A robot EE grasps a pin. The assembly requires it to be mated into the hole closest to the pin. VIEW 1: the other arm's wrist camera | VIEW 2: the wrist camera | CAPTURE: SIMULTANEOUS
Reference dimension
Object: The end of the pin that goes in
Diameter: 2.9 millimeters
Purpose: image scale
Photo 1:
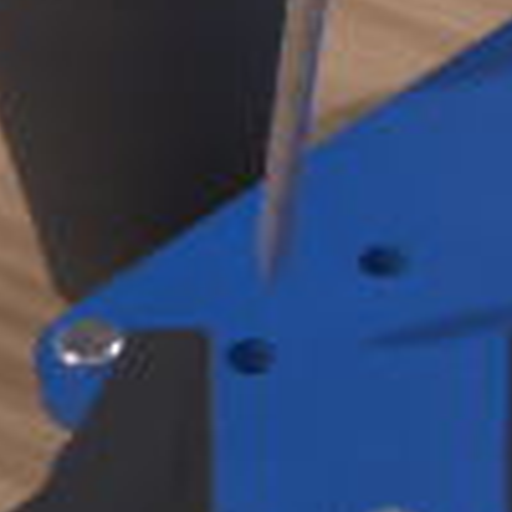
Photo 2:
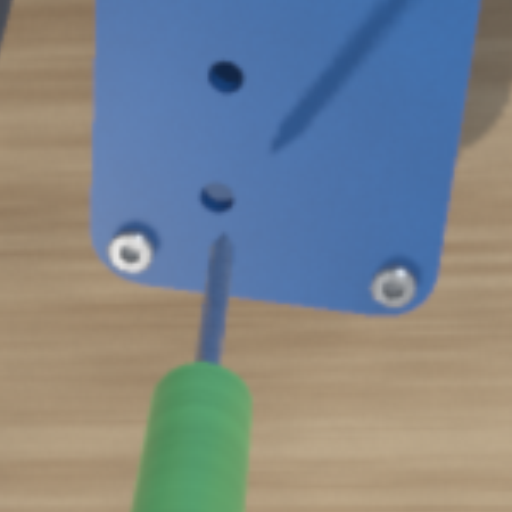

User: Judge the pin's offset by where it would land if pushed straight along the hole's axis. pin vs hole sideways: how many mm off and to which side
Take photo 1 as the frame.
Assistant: 1.6 mm, right

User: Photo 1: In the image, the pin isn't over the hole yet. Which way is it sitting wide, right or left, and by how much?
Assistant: Right, 1.6 mm

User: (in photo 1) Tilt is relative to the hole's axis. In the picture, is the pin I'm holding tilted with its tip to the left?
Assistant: Yes

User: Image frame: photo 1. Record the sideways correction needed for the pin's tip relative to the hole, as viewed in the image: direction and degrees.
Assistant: Right, 7.2°

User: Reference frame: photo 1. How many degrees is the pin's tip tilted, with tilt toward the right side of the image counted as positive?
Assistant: -7.2°

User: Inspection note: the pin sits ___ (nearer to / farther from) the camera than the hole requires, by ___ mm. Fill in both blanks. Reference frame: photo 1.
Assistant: Nearer to, 1.6 mm
